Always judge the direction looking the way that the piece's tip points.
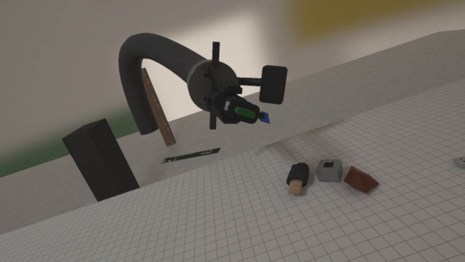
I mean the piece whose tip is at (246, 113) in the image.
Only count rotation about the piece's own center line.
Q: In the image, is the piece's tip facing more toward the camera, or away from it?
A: Toward
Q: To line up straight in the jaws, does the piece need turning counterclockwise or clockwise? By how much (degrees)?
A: 15 degrees clockwise
